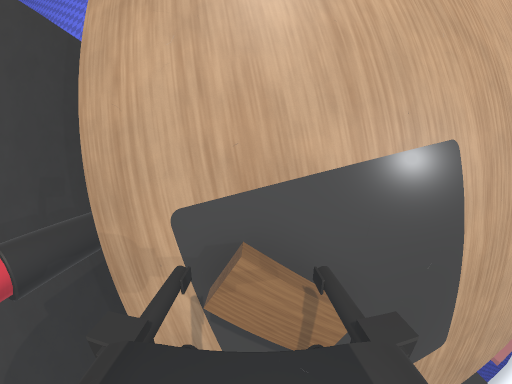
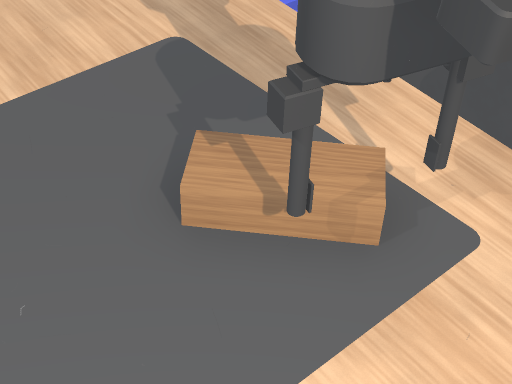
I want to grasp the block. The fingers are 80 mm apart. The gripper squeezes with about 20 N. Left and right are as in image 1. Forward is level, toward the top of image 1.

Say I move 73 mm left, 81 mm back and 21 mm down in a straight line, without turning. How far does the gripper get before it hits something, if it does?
About 61 mm
